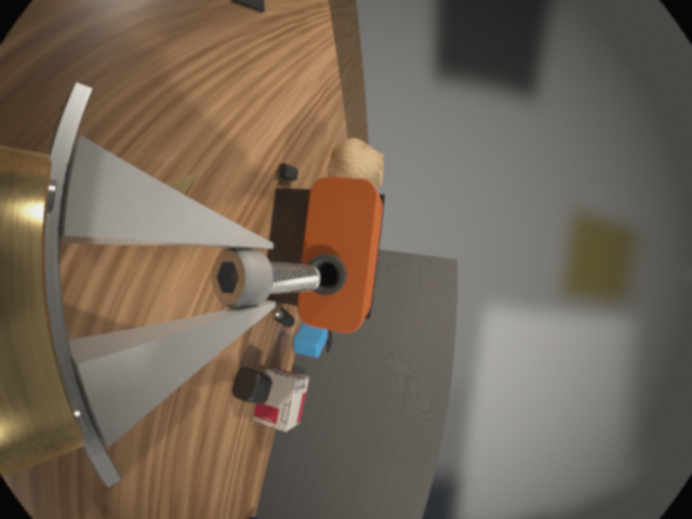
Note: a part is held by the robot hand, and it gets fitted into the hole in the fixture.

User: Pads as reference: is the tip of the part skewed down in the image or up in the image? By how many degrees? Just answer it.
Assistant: Down, 4 degrees

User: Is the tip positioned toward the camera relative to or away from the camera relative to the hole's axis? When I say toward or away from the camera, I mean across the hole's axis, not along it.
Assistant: Away

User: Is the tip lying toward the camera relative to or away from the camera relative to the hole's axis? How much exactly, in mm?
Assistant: Away, 7 mm

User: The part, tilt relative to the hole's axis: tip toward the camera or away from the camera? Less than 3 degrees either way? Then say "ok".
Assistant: Toward

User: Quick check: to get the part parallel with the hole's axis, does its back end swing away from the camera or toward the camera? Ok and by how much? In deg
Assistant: Toward, 9 degrees

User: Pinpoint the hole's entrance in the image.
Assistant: [324, 274]

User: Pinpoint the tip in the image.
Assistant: [309, 278]

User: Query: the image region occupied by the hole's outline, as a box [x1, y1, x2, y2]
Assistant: [311, 261, 337, 288]

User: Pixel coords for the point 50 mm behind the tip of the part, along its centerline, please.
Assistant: [250, 277]

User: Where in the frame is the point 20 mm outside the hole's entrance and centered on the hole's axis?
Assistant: [314, 278]

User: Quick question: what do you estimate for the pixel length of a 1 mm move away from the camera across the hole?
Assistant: 1.5

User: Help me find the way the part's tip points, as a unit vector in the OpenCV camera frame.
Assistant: [0.39, 0.06, 0.92]

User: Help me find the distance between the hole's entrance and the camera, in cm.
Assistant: 15.8 cm

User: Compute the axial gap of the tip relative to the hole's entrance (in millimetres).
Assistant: 8 mm

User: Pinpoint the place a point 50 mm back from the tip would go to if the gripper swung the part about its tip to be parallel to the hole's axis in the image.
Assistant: [268, 289]

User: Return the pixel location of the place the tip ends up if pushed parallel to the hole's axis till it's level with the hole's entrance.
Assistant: [313, 276]
